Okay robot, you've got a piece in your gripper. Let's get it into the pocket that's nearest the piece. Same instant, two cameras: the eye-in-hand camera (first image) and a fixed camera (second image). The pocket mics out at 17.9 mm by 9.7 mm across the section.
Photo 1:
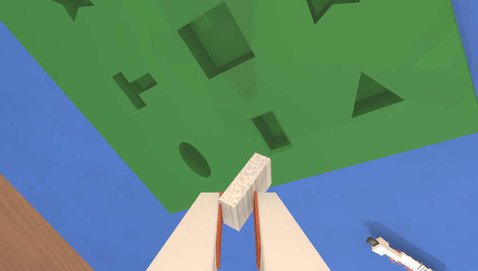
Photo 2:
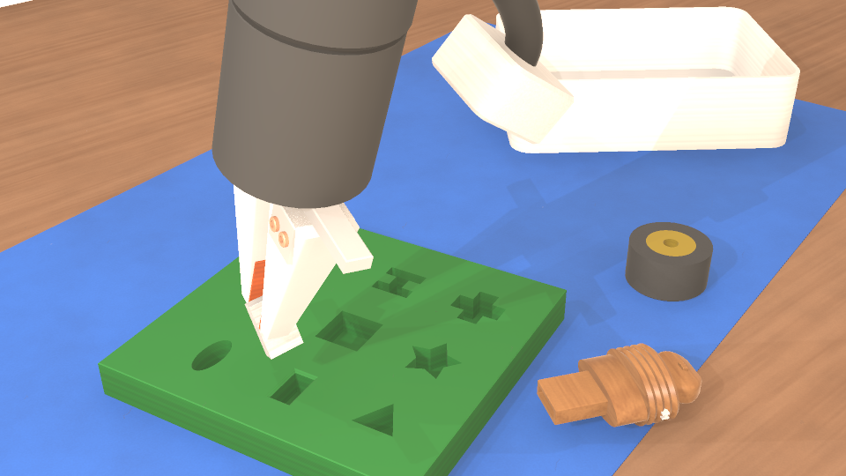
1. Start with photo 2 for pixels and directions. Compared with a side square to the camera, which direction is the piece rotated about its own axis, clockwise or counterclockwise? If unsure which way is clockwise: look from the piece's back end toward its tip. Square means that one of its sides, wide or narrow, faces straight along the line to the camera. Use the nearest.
Counterclockwise
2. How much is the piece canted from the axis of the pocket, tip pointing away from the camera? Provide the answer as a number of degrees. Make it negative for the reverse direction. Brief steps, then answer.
Tip at (284, 348)
10 mm back along its center line: (276, 327)
If it were straight, that would be at (282, 329)
The difference has a component of 3.7 px away from the camera
At about 1.5 px/mm, that's 3.7 / 1.5 = 2.5 mm
Its back end leans asin(2.5 / 10) = 14° that way, so its tip points towards the camera
=> -14
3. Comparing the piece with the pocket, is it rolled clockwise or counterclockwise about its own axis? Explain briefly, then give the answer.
Across its tip, its midline runs from (268, 357) to (300, 340)
Matched to the pocket, that would run from (273, 358) to (295, 339)
So it's rolled about 30° clockwise
=> Clockwise
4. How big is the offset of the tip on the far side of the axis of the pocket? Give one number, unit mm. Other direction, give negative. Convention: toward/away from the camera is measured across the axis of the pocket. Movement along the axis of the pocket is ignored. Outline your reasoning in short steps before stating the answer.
Photo 2: tip at (284, 348), pocket at (292, 386)
Photo 1: tip at (263, 168), pocket at (270, 133)
Let g be the gap along the axis, d the offset away from photo 2's camera, and s the offset to the right in photo 2
s ≈ -1.4 mm
In photo 2 it looks 15.1 mm out along the axis: 0.77 g + 0.64 d = 15.1
In photo 1 it looks 1.2 mm across the axis (right is positive): -0.99 d + 0.16 s = 1.2
Solving: g = 20.8 mm, d = -1.4 mm
=> -1.4
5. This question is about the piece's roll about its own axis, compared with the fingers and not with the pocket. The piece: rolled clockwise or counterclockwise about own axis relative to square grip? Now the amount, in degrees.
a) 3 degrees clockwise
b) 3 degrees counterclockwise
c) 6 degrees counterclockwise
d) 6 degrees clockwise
c
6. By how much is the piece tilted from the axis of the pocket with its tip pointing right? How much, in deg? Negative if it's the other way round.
+16
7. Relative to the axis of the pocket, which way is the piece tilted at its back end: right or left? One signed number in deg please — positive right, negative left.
-16
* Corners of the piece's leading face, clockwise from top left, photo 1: (255, 152), (270, 158), (271, 183), (257, 177)
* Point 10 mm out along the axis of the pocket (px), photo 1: (266, 147)
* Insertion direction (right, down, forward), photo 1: [0.24, -0.56, 0.79]
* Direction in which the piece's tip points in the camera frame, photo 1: [0.54, -0.62, 0.57]
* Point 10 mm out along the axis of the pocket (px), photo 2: (290, 367)
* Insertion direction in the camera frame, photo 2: [0.00, 0.85, 0.53]
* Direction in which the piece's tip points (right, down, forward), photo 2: [0.31, 0.89, 0.32]
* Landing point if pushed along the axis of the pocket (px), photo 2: (288, 388)
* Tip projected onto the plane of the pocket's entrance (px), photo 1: (272, 137)
